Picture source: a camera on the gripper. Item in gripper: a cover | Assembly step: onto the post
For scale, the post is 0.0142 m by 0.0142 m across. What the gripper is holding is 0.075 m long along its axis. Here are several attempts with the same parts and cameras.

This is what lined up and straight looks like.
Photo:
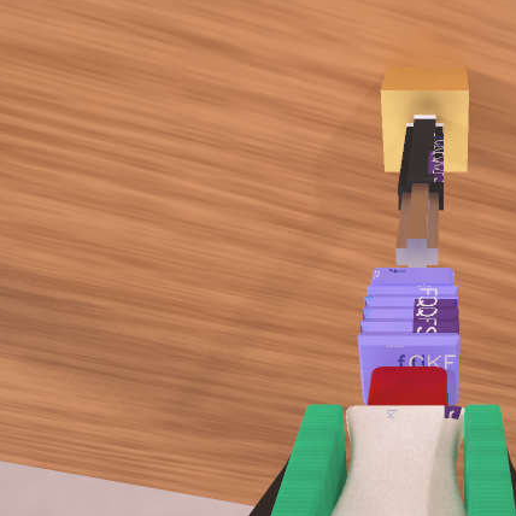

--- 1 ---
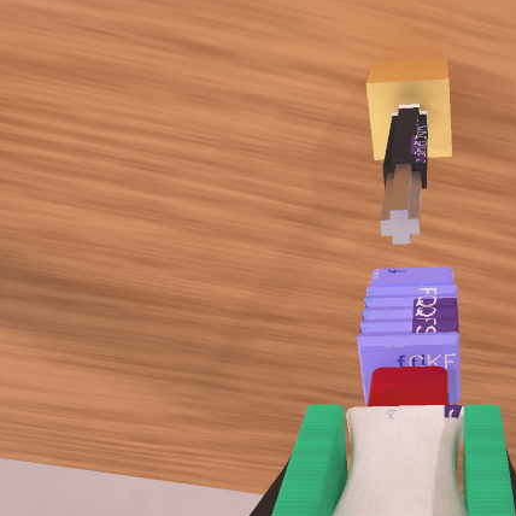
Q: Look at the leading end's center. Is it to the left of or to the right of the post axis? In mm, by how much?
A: right, 6.5 mm
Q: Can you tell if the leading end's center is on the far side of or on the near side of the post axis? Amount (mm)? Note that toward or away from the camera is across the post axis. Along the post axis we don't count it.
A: near side, 0.7 mm
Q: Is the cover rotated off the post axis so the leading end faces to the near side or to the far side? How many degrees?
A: 0 deg
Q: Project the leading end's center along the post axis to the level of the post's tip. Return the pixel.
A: (418, 227)

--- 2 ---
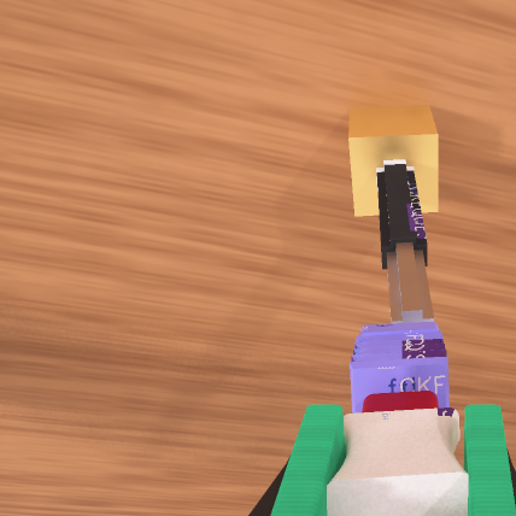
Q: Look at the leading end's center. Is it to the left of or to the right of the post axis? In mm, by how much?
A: left, 4.8 mm
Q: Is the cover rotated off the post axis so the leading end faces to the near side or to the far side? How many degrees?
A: far side, 23 deg
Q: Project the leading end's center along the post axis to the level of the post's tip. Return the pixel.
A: (398, 328)

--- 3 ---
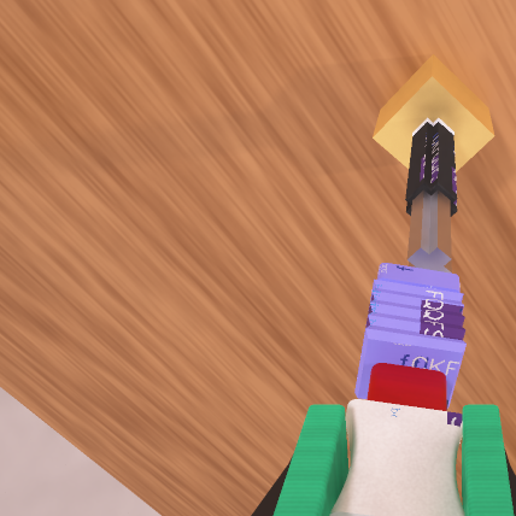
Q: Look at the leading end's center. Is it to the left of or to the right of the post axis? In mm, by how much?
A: left, 4.5 mm
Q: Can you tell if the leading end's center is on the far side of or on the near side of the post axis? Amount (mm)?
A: near side, 0.3 mm
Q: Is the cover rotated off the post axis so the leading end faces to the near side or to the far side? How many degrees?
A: 0 deg
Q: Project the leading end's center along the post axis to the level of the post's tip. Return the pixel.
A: (415, 265)

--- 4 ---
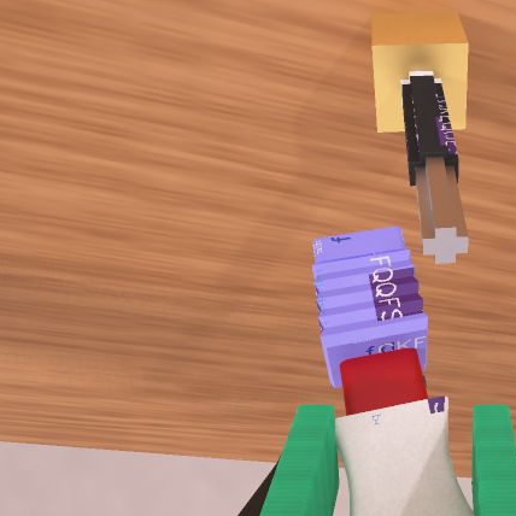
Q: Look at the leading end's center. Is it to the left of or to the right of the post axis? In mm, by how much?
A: left, 25.4 mm
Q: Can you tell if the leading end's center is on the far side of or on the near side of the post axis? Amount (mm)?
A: near side, 9.8 mm
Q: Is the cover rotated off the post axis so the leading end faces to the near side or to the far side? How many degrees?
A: near side, 12 deg
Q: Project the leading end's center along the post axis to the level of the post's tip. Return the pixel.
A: (360, 226)

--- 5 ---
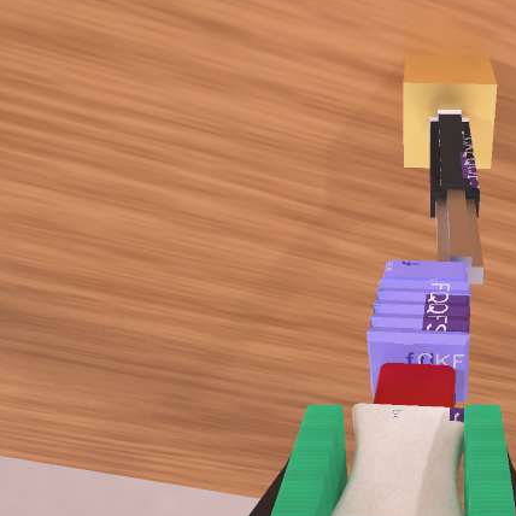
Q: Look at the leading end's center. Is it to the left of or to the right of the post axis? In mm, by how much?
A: left, 10.2 mm
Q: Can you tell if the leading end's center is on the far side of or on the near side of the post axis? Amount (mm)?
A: near side, 1.0 mm
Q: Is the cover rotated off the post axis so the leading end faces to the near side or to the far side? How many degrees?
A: 0 deg
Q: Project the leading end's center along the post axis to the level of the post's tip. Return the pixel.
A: (427, 273)

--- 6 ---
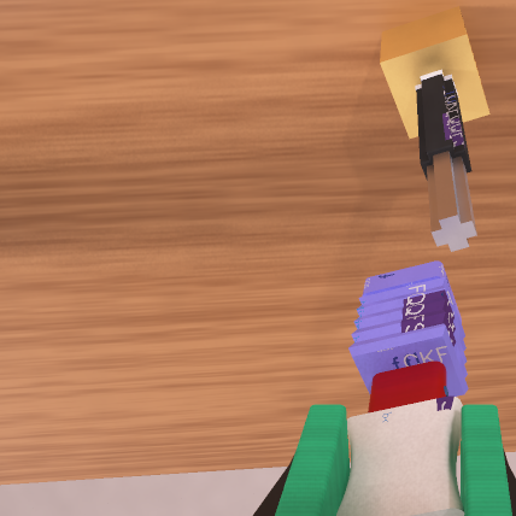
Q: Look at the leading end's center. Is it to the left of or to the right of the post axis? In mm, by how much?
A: left, 14.2 mm
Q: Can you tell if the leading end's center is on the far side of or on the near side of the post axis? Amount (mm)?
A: far side, 2.8 mm
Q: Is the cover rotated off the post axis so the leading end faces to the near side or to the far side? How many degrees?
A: far side, 7 deg
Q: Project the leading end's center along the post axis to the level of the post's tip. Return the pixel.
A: (412, 243)

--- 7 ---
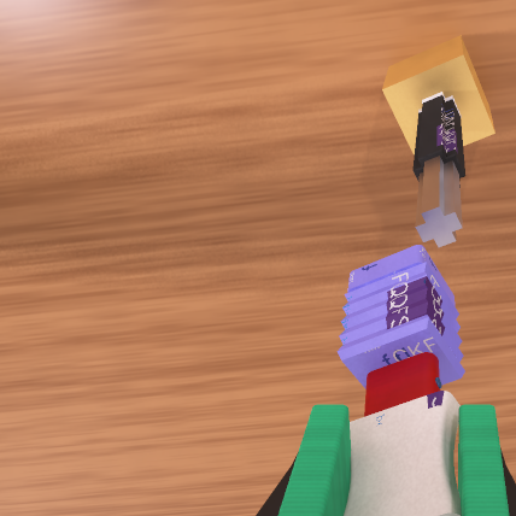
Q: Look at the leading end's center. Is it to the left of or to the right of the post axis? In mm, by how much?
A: left, 10.2 mm
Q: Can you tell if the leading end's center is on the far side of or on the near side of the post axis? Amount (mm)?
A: far side, 5.1 mm
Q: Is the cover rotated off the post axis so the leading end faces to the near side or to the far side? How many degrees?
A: near side, 6 deg
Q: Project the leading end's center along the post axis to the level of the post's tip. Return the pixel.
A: (407, 239)
